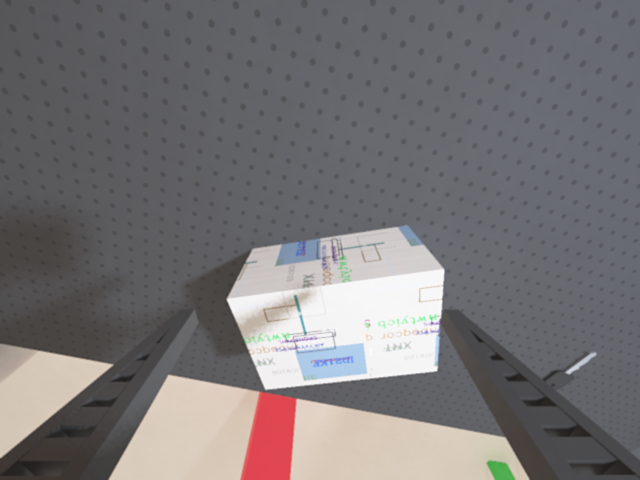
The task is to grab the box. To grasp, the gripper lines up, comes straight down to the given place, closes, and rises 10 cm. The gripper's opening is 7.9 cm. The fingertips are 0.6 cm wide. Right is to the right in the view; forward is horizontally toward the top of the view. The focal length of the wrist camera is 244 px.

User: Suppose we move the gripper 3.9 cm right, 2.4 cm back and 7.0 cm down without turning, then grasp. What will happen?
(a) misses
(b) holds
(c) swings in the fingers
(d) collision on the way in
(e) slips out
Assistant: d

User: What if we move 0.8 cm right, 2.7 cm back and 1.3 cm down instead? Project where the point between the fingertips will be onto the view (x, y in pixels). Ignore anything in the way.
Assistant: (338, 341)

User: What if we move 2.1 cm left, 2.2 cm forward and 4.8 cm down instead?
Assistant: (274, 203)

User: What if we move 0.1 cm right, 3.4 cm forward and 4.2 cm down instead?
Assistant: (321, 181)

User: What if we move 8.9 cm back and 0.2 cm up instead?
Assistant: (319, 461)

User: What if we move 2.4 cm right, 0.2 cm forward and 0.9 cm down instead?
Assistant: (387, 293)

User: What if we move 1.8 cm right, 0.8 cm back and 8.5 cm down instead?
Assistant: (347, 231)

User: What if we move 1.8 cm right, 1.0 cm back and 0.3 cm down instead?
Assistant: (371, 330)
